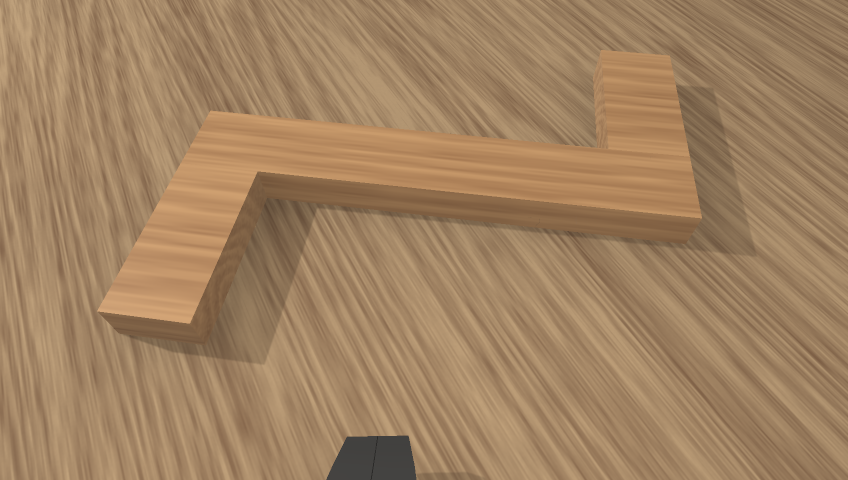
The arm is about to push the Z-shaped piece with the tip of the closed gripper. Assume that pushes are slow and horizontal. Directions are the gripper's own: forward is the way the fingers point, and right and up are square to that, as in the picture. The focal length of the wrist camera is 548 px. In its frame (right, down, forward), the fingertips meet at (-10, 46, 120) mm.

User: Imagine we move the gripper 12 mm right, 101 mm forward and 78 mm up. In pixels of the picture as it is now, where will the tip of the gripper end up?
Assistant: (425, 80)

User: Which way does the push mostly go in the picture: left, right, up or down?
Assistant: up

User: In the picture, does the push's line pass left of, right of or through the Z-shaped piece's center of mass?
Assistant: Left of it

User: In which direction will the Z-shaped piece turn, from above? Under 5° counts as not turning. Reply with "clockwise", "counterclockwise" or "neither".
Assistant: clockwise

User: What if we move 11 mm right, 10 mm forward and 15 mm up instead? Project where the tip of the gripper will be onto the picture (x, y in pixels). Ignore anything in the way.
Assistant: (426, 362)

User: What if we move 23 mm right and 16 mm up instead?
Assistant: (484, 381)
